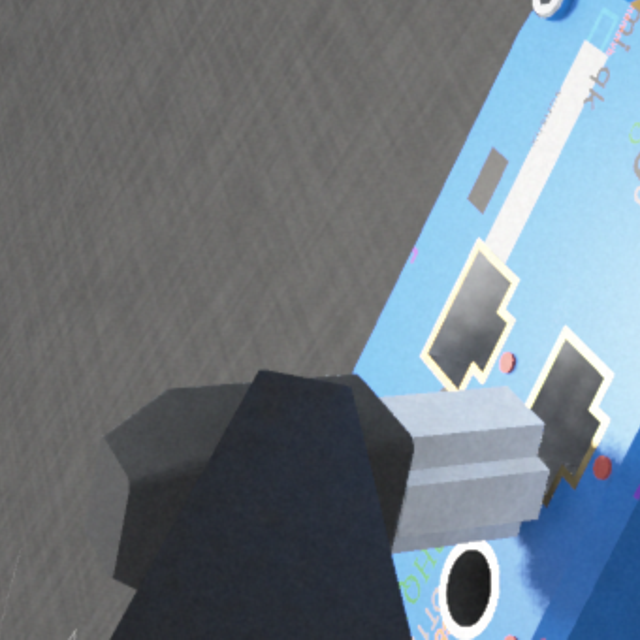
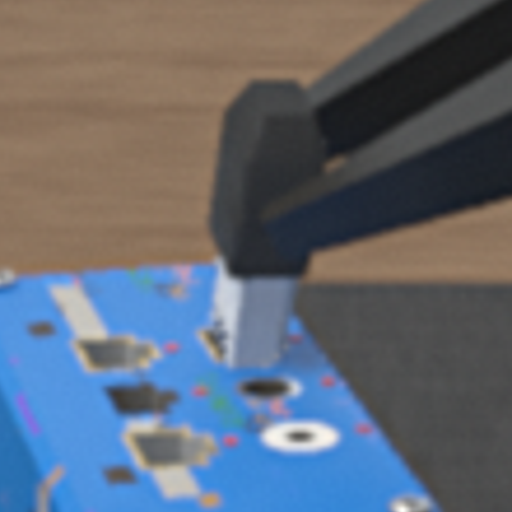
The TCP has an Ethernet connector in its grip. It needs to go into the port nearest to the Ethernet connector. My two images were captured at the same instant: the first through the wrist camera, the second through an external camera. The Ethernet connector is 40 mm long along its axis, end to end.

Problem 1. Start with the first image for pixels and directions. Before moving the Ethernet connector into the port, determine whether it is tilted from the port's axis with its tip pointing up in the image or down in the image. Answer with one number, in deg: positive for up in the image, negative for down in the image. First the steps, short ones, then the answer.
Tip at [514, 460]
30 mm back along its center line: [215, 494]
If it were straight, that would be at [237, 399]
The difference has a component of 98.3 px down in the image
At about 12.52 px/mm, that's 98.3 / 12.52 = 7.9 mm
Its tail end leans asin(7.9 / 30) = 15° that way, so its tip points up in the image
Answer: 15
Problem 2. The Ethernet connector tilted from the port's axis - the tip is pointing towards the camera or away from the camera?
towards
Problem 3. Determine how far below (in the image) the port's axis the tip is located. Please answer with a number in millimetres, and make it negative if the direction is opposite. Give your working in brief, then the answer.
Tip at [514, 460], port at [556, 415]
Gap along the axis ≈ 1.8 mm
Pushed straight in, it lands at [529, 463]
Its miss has a component of 53.3 px down in the image
Scale that way ≈ 11.23 px/mm
Offset = 53.3 / 11.23 = 4.7 mm
Answer: 4.7
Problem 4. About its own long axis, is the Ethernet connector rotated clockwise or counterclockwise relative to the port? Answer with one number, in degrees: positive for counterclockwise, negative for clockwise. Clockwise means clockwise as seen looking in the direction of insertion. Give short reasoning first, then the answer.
Across its tip, its midline runs from [501, 515] to [528, 404]
Matched to the port, that would run from [500, 515] to [528, 404]
So it's rolled about 1° counterclockwise
Answer: 1
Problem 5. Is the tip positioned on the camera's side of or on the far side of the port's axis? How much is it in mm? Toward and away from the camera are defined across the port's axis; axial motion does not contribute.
far side, 2.5 mm
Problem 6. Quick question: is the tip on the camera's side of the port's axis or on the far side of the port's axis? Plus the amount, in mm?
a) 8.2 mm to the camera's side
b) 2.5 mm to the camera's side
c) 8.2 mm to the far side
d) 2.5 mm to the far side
d
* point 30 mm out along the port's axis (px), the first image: [284, 350]
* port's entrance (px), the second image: [236, 343]
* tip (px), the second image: [243, 344]
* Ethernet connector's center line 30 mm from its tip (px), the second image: [271, 157]
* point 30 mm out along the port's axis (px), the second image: [241, 136]
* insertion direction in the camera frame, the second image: [-0.03, 0.99, 0.12]
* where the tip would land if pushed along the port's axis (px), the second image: [242, 356]
